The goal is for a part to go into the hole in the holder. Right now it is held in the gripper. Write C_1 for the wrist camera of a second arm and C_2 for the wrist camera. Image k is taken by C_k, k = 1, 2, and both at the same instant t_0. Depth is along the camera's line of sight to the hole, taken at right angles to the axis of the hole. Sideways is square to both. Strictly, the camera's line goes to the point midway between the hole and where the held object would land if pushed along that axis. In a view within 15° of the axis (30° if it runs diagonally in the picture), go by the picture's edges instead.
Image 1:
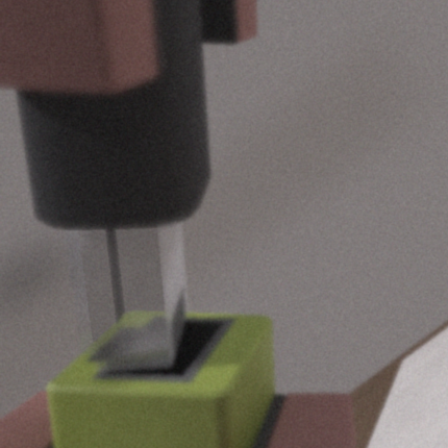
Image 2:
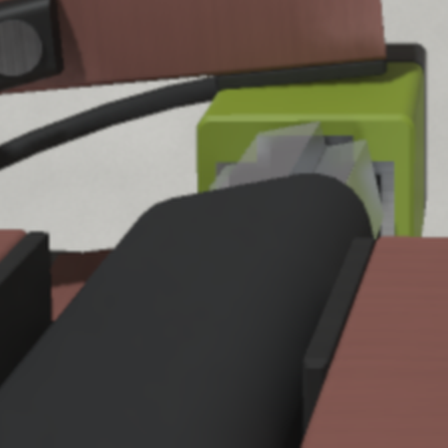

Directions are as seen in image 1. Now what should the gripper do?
Tilt the part's tail end 5° away from the camera, pivoting on its tip. Twist it 12° clockwise, as seen from its tail end. Shift the part 2.2 mm right and 1.1 mm towards the camera. Then guide it straight in.
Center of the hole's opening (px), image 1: x=170, y=346
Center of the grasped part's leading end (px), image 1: x=146, y=339
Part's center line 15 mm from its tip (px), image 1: x=131, y=198
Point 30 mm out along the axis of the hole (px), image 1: x=145, y=40
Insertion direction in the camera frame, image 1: [-0.01, 0.97, 0.25]
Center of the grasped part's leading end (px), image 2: x=305, y=190
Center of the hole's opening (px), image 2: x=305, y=216
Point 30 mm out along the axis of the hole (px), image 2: x=238, y=409
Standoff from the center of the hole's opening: 0.6 mm
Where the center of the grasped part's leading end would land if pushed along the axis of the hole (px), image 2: x=306, y=187
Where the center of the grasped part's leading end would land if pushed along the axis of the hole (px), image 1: x=146, y=345

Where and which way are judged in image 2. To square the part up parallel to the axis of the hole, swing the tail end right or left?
Right

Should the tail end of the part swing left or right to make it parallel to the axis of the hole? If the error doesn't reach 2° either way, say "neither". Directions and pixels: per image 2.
Right
